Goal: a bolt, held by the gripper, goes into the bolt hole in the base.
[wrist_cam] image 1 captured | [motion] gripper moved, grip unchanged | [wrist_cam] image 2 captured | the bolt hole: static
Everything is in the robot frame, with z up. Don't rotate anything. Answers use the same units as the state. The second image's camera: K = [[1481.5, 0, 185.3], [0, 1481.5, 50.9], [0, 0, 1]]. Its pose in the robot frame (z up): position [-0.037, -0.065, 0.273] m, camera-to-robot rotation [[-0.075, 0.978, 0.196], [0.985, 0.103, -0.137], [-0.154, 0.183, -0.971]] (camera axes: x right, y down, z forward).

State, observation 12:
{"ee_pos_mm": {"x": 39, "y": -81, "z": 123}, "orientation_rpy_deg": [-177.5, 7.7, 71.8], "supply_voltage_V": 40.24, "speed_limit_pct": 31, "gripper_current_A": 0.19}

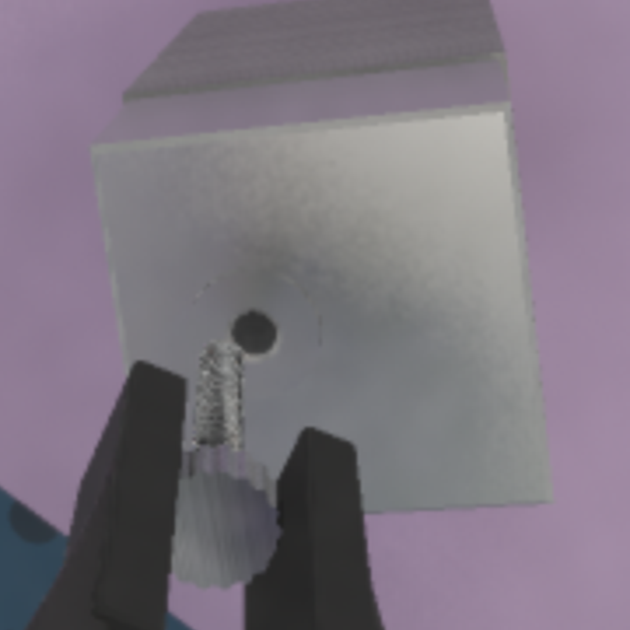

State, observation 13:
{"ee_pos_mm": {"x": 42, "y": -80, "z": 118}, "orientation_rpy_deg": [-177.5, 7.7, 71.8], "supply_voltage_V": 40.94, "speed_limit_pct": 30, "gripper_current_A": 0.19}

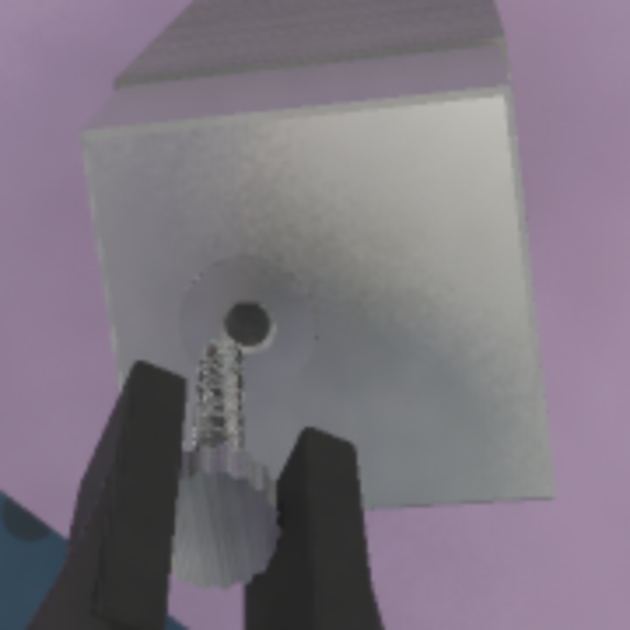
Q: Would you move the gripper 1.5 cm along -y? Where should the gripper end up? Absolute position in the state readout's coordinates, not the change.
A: {"x": 42, "y": -95, "z": 118}

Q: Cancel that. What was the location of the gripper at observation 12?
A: {"x": 39, "y": -81, "z": 123}

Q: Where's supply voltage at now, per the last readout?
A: 40.94 V
